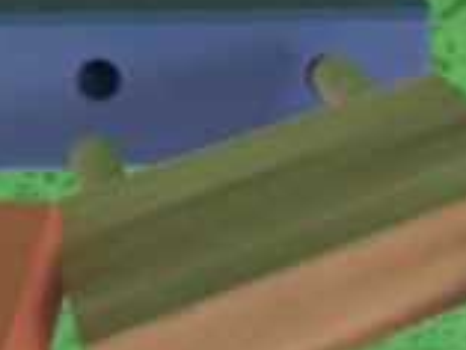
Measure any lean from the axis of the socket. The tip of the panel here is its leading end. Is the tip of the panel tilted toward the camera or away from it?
toward
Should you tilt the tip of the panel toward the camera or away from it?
away
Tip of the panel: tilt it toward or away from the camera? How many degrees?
Away, 2°
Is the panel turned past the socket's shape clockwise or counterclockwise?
counterclockwise
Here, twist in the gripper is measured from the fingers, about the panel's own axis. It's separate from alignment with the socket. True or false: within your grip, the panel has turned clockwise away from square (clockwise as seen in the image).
False
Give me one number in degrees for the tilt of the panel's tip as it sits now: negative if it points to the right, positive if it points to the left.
+17°
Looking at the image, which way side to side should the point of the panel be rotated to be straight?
Right
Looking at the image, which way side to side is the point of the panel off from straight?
Left
